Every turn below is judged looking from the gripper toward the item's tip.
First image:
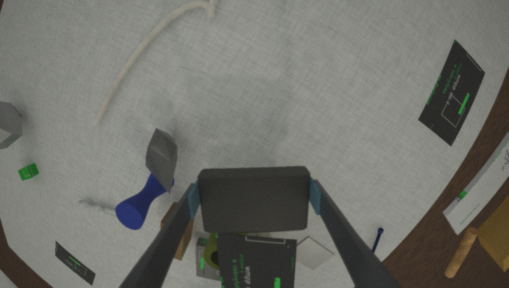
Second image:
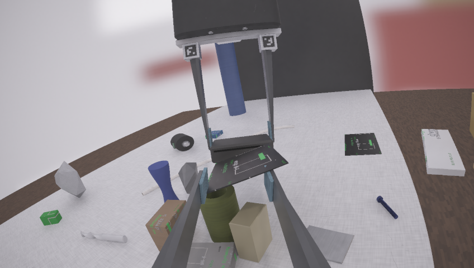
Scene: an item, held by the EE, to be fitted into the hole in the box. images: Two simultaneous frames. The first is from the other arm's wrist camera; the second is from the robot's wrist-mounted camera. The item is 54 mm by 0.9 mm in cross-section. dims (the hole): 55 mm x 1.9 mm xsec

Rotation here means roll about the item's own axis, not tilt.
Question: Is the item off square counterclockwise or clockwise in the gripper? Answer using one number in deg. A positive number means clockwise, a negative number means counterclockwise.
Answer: -19
